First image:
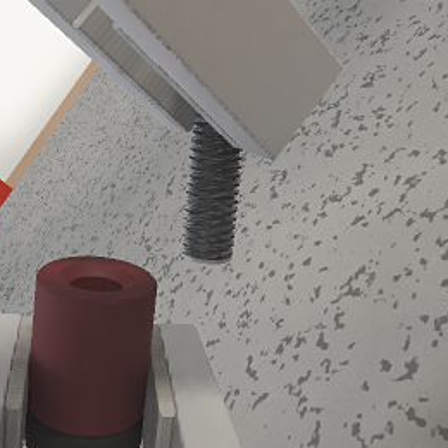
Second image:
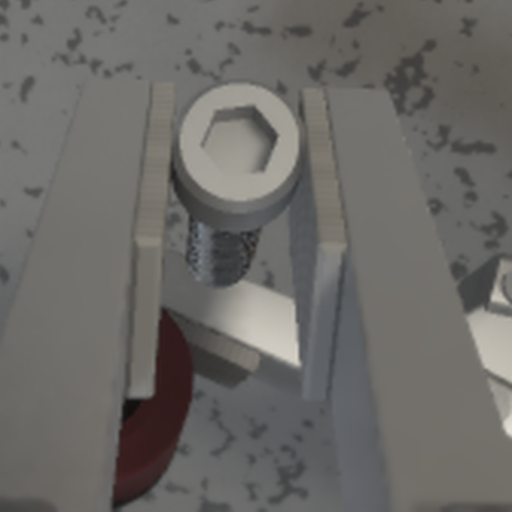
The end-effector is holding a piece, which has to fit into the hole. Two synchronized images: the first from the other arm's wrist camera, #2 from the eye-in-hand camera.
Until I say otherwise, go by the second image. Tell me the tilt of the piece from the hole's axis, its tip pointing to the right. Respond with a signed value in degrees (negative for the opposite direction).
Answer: 1.6
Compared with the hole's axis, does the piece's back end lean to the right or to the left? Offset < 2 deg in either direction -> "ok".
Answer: ok
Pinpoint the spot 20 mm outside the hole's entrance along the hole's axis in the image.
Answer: (108, 340)
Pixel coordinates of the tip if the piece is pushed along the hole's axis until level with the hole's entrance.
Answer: (215, 269)
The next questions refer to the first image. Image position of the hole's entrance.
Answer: (97, 276)
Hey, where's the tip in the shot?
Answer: (205, 256)
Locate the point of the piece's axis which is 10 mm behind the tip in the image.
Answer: (212, 190)
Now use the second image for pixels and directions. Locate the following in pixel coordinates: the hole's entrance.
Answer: (107, 381)
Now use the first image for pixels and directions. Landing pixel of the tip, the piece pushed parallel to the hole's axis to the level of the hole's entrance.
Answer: (200, 299)
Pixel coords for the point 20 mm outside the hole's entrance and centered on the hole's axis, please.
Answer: (108, 152)
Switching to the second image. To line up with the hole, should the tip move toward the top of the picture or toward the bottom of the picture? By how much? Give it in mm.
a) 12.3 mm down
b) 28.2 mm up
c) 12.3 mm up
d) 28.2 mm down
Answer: a
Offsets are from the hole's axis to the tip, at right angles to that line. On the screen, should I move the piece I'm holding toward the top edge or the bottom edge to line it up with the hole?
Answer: bottom
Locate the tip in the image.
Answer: (219, 252)
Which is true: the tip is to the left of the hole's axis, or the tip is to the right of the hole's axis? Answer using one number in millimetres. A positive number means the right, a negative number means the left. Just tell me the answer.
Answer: 11.4
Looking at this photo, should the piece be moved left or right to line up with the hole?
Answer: It should be moved left.
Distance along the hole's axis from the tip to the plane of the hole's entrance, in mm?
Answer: 6.8 mm
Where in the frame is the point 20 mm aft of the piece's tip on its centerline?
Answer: (230, 196)
